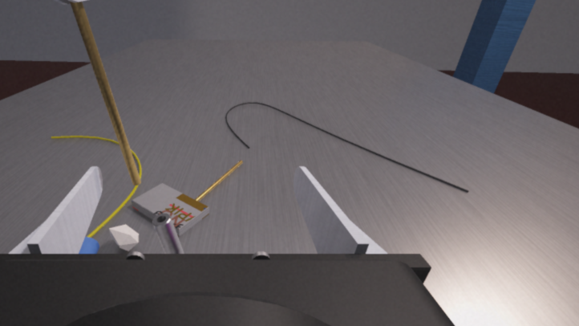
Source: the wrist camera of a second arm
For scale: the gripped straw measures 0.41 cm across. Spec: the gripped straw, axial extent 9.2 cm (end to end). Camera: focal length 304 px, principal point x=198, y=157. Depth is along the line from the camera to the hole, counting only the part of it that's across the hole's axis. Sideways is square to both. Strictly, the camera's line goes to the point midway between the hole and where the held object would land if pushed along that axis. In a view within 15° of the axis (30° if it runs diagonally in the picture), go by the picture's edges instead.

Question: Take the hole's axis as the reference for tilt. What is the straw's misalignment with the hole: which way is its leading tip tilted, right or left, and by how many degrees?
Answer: Left, 3 degrees

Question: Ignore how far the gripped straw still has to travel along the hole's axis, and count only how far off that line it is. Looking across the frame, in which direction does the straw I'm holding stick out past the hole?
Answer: To the left.

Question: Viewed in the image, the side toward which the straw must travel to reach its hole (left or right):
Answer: Right

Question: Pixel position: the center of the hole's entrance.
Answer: x=161, y=219

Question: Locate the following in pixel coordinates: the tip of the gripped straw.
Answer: x=136, y=183

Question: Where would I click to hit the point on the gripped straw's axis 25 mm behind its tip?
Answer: x=121, y=137

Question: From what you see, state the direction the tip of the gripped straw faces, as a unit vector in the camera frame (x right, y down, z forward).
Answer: [0.17, 0.85, 0.50]

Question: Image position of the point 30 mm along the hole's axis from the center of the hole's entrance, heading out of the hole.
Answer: x=143, y=172

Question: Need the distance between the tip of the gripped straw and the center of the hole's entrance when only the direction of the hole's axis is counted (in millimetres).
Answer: 25.3 mm

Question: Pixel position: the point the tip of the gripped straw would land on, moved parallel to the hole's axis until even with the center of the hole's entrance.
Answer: x=152, y=221

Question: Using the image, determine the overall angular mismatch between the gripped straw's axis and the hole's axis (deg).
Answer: 3°
